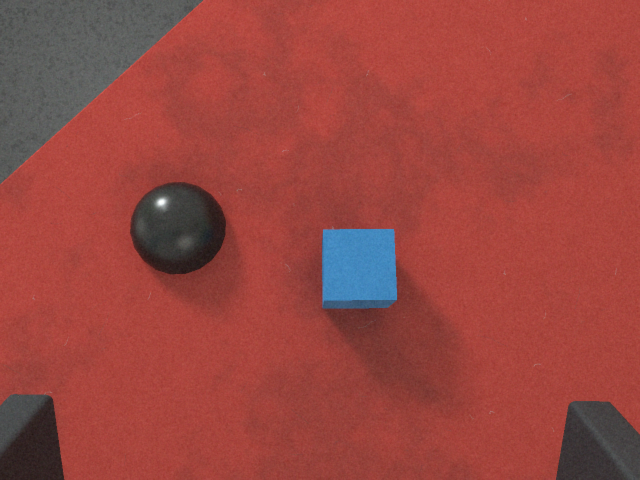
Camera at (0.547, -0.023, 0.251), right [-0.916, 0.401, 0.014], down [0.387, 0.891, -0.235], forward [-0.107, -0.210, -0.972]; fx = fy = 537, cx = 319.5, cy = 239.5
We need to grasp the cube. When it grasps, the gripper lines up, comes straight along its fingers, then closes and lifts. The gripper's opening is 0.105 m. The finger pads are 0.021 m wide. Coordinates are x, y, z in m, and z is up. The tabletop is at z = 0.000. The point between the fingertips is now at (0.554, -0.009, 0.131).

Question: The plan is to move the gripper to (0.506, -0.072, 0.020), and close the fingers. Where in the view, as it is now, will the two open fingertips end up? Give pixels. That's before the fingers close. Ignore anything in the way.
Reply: (236, 226) and (472, 230)

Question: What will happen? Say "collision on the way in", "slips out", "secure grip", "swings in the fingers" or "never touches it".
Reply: secure grip

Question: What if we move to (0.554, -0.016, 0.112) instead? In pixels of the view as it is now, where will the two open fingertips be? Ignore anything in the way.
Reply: (86, 404) and (510, 409)

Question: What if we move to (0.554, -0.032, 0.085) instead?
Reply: (106, 351) and (452, 355)

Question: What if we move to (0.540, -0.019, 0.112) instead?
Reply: (135, 373) and (553, 378)
